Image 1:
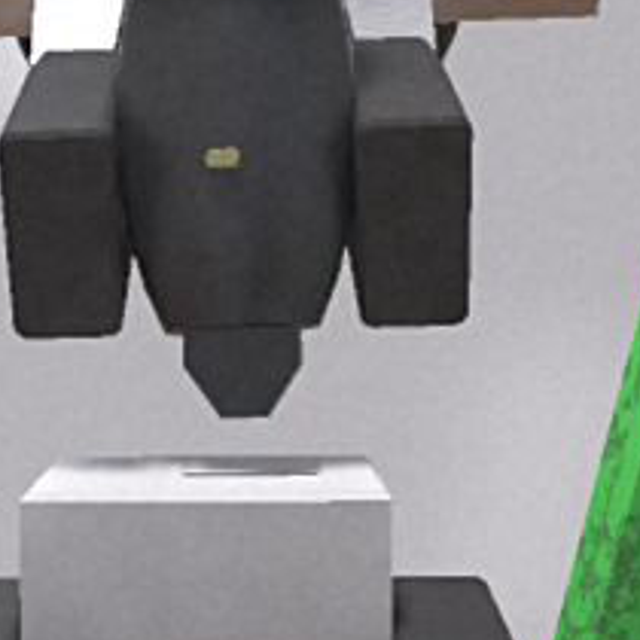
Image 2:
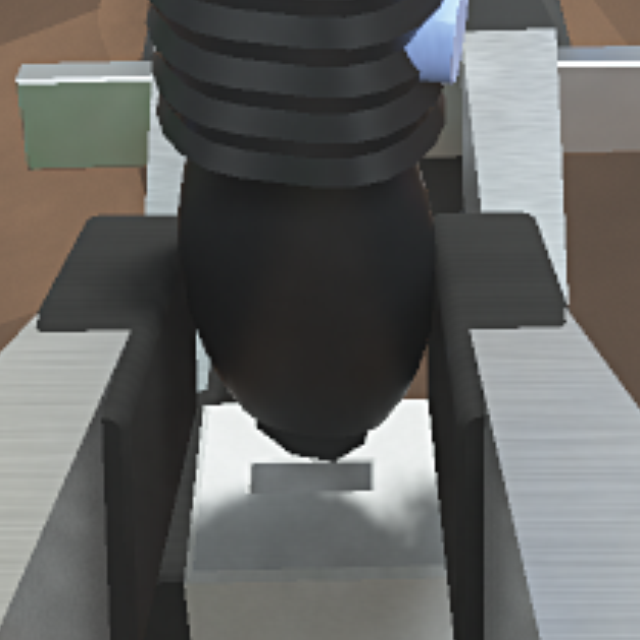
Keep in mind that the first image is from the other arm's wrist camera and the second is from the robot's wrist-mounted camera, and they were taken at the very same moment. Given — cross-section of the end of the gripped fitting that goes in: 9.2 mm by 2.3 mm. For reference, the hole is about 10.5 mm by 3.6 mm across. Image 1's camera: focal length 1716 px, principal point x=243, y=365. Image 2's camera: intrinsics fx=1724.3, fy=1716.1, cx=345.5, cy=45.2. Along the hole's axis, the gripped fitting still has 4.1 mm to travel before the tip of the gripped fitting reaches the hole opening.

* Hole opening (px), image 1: x=251, y=472
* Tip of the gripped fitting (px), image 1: x=244, y=418
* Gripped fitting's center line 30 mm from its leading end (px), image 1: x=233, y=47
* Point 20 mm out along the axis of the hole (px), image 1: x=250, y=214
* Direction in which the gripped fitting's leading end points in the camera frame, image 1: [0.03, 0.99, -0.12]
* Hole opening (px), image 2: x=311, y=475
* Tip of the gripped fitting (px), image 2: x=314, y=453
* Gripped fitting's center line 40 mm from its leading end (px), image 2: x=301, y=112
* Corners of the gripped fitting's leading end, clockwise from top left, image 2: x=293, y=446, x=337, y=452, x=335, y=461, x=291, y=455
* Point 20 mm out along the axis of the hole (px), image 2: x=299, y=293
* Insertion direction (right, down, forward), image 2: [0.04, 0.86, 0.51]
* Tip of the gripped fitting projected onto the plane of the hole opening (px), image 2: x=316, y=489
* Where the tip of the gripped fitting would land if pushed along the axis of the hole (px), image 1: x=245, y=469
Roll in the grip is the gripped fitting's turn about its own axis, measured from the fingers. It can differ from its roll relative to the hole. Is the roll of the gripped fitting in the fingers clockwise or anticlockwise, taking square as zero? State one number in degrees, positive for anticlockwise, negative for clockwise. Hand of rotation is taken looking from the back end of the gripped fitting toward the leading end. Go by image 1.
-11
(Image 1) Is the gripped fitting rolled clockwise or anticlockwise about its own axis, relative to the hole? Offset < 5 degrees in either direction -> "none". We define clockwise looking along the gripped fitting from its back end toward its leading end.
Clockwise
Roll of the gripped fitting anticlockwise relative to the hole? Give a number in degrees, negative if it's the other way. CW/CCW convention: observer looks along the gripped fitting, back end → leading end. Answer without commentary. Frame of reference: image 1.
-11
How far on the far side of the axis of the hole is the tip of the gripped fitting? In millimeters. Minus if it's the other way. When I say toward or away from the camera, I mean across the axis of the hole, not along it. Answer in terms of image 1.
2
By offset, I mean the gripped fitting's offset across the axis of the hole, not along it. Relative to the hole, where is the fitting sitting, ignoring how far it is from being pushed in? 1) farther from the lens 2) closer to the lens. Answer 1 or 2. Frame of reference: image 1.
1
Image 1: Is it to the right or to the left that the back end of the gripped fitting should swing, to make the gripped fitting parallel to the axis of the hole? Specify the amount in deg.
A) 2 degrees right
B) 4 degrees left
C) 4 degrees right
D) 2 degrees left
A
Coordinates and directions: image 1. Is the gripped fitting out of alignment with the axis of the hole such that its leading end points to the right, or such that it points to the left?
Right
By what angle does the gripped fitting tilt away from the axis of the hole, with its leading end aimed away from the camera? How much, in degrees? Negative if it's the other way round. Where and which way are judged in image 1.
-11
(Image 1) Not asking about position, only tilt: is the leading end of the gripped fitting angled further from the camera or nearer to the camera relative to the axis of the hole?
Nearer
